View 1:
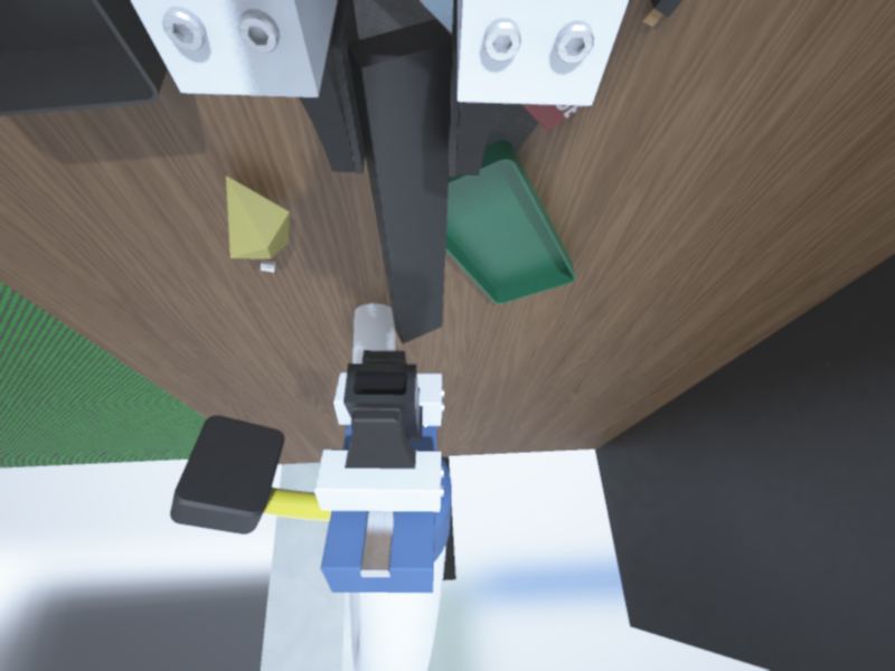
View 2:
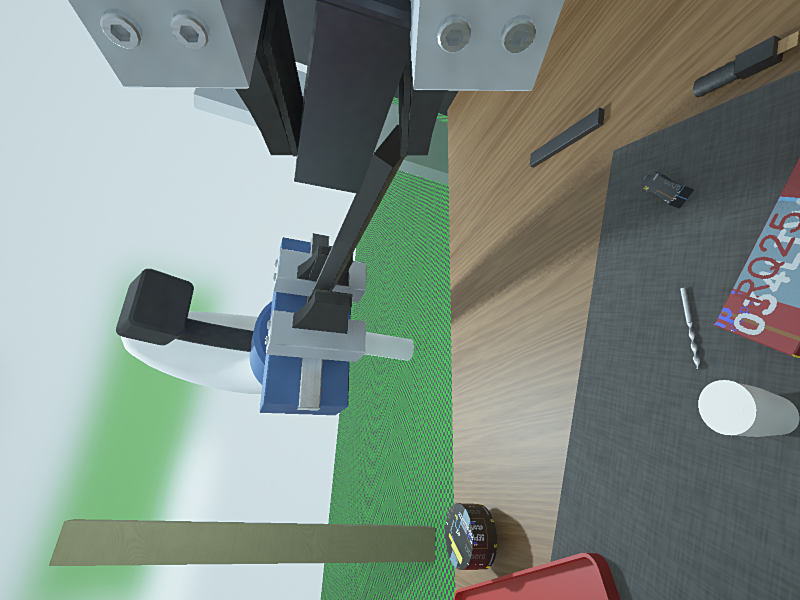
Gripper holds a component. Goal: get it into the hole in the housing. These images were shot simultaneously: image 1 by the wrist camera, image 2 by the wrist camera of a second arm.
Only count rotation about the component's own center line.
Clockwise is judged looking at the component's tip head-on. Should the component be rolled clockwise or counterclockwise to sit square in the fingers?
Counterclockwise
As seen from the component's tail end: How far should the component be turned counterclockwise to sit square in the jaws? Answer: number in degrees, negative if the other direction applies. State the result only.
-28
